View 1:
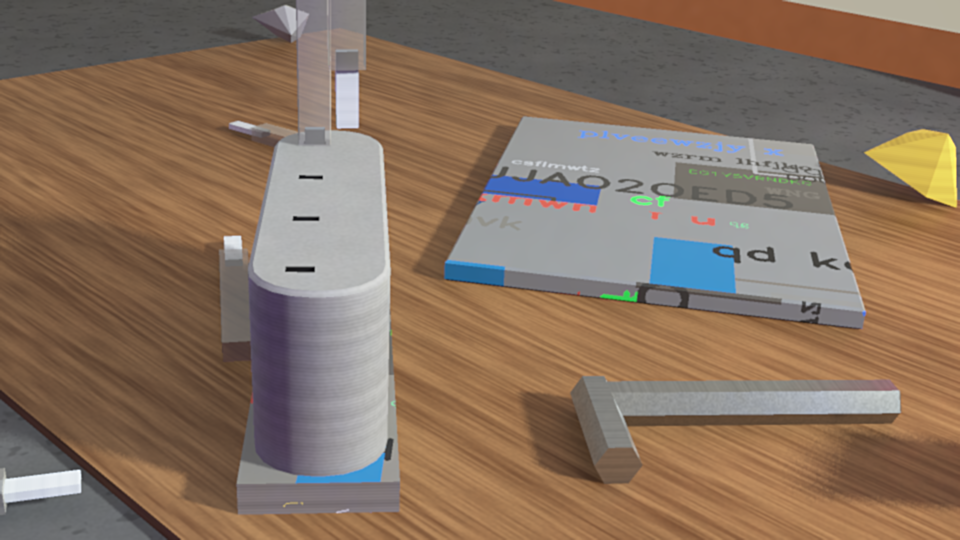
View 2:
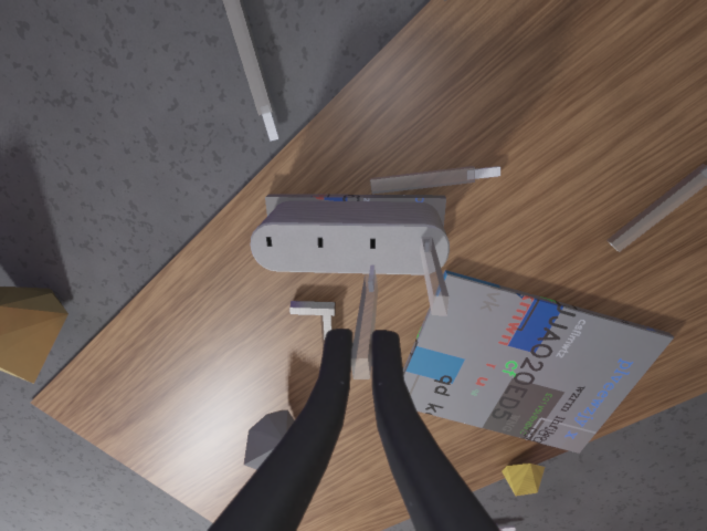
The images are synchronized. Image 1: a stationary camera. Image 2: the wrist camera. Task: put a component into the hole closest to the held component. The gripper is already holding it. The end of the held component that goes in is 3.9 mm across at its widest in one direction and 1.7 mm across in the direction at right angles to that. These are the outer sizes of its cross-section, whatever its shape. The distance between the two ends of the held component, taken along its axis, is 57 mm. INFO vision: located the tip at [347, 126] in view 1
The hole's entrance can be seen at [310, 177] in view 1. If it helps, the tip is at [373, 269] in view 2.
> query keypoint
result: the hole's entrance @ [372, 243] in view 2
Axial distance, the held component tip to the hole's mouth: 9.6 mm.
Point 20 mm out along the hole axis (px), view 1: [309, 70]
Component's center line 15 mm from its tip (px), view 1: [346, 45]
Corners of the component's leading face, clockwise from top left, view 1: [336, 125], [357, 125], [358, 127], [336, 128]
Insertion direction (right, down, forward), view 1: [-0.05, 0.91, 0.40]
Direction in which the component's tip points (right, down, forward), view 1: [-0.04, 0.91, 0.42]
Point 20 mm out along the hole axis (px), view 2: [370, 265]
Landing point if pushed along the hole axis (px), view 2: [374, 259]
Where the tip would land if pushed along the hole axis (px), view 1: [347, 176]

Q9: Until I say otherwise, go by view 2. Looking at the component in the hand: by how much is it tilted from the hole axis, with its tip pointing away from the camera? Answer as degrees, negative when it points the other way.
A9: 0

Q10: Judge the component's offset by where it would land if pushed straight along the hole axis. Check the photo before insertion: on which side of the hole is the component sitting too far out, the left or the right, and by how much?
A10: The right, 1.1 mm

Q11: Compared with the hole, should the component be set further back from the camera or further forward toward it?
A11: Further forward

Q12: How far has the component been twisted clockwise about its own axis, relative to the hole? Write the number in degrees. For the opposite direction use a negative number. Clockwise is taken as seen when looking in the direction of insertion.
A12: -6
